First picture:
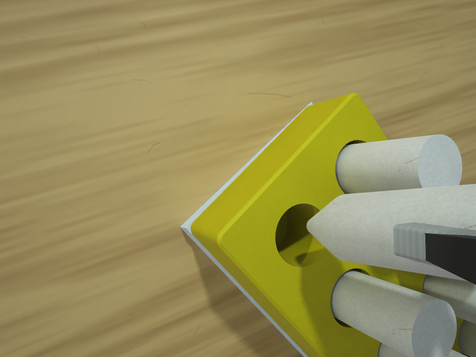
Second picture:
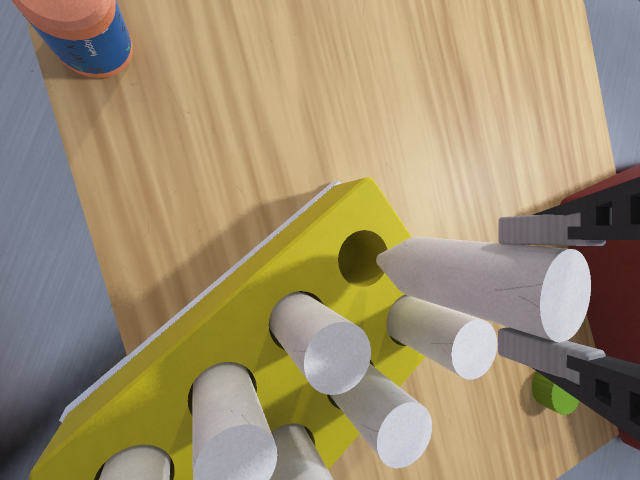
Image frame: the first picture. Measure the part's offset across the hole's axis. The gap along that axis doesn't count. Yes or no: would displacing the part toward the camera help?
No
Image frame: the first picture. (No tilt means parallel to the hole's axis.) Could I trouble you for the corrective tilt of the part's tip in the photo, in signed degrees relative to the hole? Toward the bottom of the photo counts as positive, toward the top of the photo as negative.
-6°
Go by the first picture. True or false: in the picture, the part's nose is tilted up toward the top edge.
False
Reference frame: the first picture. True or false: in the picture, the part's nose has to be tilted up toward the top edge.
True
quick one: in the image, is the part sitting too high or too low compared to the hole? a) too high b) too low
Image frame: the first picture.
a
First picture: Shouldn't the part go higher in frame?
No
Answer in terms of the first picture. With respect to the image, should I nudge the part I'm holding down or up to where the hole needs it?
down
